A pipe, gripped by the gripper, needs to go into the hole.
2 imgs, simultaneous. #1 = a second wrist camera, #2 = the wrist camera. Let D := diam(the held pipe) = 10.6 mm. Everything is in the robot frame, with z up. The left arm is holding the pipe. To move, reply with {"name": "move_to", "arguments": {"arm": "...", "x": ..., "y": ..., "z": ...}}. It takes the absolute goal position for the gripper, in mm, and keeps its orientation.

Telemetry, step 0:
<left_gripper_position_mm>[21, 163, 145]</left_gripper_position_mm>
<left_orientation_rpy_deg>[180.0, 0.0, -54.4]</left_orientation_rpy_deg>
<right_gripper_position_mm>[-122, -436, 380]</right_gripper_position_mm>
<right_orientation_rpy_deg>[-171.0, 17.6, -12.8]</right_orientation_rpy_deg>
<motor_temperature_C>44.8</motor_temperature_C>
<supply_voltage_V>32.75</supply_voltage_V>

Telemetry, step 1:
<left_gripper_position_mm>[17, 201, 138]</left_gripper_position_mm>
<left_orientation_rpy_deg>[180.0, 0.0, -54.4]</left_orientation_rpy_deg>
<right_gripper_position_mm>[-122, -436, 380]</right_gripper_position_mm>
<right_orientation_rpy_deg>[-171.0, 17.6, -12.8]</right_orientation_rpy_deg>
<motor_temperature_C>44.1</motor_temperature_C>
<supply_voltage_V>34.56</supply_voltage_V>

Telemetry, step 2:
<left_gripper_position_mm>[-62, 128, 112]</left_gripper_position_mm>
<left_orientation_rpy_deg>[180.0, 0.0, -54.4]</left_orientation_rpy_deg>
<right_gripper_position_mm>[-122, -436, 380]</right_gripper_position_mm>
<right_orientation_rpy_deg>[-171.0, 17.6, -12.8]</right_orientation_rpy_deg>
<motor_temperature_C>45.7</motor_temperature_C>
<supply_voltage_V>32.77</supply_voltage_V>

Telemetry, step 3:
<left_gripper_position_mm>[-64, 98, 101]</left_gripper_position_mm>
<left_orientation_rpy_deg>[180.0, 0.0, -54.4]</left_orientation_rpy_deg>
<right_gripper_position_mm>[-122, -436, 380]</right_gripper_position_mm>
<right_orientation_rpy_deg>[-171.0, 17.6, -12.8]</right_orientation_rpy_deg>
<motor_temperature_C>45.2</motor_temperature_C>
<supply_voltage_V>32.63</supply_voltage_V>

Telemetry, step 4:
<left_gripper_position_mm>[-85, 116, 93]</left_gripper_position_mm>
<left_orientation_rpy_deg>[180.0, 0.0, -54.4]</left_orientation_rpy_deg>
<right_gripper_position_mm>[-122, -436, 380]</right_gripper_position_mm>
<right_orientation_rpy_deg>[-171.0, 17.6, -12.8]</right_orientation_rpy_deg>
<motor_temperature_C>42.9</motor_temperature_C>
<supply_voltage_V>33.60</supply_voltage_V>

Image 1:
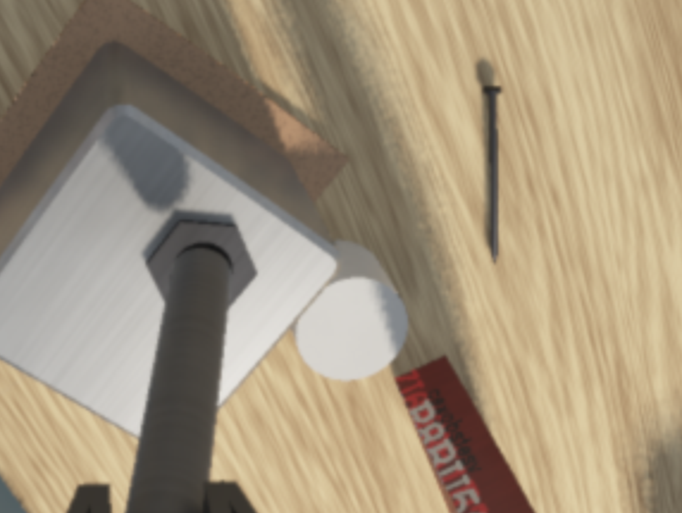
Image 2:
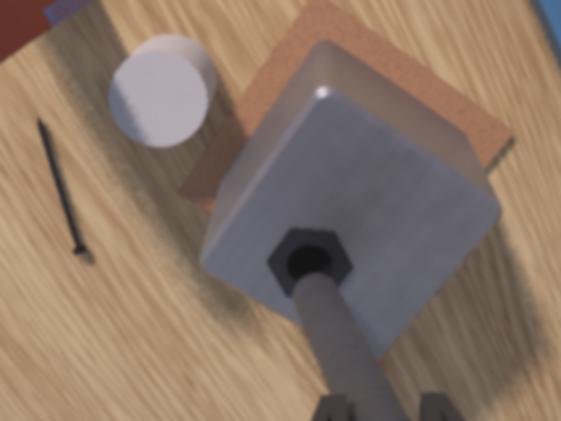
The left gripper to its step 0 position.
{"name": "move_to", "arguments": {"arm": "left", "x": 21, "y": 163, "z": 145}}
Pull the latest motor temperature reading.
42.9 C
